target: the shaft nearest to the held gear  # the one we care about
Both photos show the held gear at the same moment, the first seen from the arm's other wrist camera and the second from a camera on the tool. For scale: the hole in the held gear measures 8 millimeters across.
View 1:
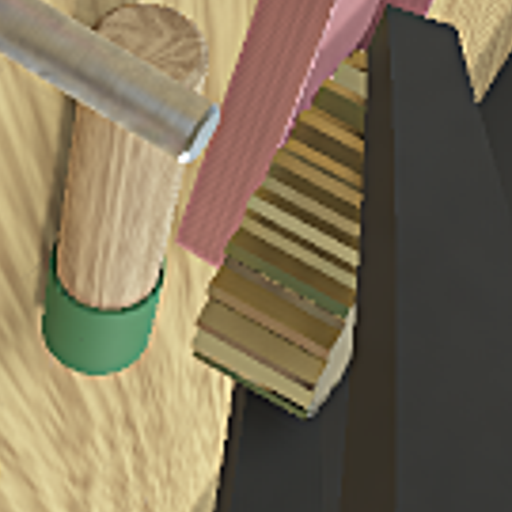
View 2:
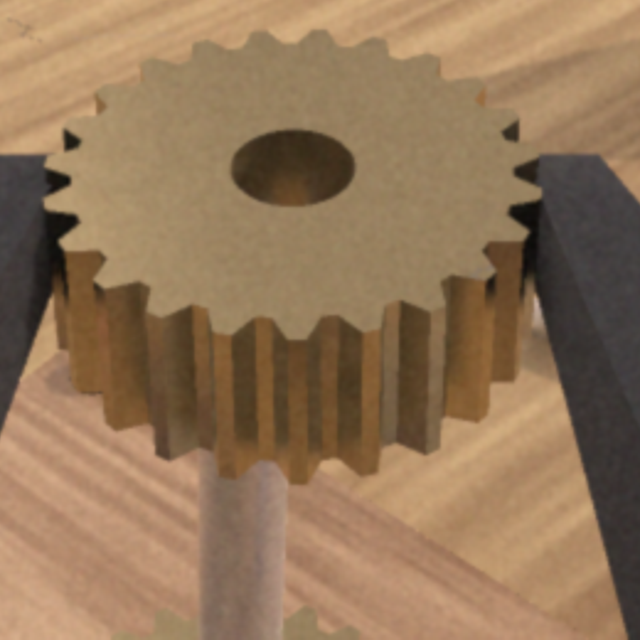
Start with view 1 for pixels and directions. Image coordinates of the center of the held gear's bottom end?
[280, 202]
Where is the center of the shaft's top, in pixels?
[204, 136]
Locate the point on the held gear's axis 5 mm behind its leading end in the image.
[328, 228]
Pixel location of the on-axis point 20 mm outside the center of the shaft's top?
[394, 251]
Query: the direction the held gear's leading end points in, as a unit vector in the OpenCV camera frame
[-0.87, -0.46, 0.17]
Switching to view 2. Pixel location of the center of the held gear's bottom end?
[294, 304]
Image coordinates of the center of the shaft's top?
[244, 418]
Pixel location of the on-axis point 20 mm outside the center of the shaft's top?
[248, 189]
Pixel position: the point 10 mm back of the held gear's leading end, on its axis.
[293, 185]
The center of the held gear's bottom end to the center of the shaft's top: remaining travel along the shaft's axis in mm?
8.6 mm
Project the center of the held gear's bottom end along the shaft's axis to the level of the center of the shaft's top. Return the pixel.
[291, 397]
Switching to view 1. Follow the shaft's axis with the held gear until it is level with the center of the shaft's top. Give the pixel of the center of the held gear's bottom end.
[202, 155]
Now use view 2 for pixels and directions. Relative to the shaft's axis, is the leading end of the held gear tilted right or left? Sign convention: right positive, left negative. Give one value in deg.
2
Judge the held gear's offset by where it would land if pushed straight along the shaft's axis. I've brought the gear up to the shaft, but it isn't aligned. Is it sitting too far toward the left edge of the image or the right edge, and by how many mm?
The right edge, 3.2 mm
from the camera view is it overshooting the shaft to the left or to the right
to the right
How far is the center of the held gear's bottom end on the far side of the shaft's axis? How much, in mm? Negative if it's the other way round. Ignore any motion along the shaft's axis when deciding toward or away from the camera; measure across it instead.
2.0
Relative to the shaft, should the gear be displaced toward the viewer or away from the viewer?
Toward the viewer
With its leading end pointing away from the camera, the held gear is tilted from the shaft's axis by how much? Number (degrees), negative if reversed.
-1
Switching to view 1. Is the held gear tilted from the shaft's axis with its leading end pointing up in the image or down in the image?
down
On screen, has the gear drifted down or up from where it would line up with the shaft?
Down
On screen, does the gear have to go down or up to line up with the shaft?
Up
